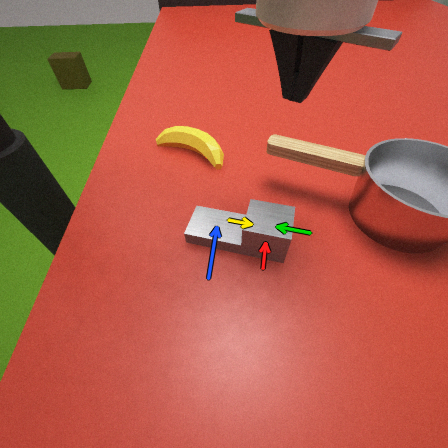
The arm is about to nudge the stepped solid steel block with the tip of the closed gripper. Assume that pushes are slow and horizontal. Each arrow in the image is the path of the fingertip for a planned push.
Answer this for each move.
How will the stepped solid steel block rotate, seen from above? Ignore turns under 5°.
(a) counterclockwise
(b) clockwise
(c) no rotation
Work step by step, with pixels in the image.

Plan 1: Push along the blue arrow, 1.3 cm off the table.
Center of mass: (249, 230)
Path: (208, 278) to (216, 227)
Looking along the push, its line passes 3.5 cm left of the center of mass.
Pushing on the left turns it clockwise.
Answer: b
